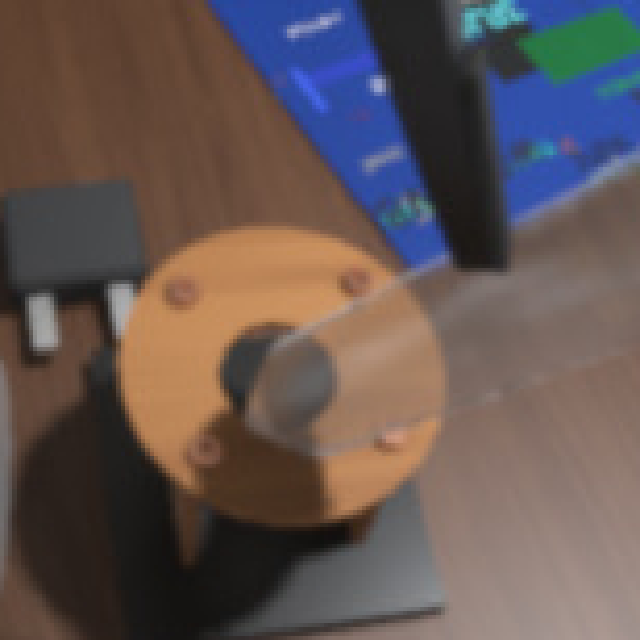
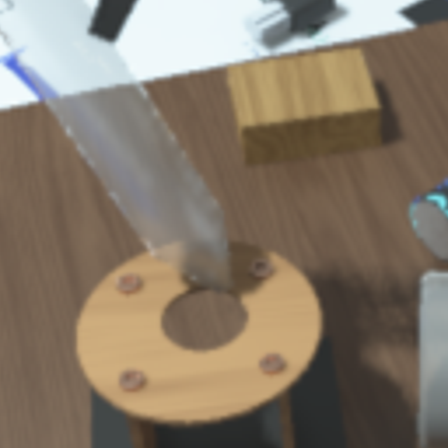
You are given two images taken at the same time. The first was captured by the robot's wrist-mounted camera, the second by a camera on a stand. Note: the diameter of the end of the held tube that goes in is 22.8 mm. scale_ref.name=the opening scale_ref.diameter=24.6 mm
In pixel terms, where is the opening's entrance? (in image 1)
(278, 375)
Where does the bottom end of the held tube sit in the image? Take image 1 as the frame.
(257, 418)
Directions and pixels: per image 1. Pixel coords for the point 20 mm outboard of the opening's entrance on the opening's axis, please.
(290, 323)
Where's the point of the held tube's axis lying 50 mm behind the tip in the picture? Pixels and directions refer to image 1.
(411, 351)
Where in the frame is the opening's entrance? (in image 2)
(204, 318)
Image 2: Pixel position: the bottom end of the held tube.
(223, 286)
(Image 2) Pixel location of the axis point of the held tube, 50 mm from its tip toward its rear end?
(131, 149)
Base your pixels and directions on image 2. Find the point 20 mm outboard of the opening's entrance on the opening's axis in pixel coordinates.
(196, 269)
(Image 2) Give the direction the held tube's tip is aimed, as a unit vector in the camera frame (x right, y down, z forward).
[0.40, 0.73, 0.55]
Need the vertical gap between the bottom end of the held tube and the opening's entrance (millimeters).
1 mm
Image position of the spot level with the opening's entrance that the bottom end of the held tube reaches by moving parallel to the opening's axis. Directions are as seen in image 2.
(224, 290)
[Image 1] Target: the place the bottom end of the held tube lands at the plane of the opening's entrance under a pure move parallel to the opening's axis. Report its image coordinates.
(256, 422)
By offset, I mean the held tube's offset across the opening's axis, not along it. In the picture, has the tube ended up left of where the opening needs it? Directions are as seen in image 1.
Yes
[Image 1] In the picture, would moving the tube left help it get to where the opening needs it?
No
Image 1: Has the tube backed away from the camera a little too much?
No
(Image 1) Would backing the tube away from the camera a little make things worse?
No
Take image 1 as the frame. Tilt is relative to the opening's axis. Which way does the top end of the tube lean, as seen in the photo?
Right
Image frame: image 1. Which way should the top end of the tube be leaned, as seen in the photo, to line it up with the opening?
Left
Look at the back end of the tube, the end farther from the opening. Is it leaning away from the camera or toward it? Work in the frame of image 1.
Toward it
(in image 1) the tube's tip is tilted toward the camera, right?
no
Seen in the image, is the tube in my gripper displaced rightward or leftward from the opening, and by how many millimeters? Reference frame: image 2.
Rightward, 7 mm
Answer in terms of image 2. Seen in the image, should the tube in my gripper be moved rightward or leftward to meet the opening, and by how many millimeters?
Leftward, 7 mm
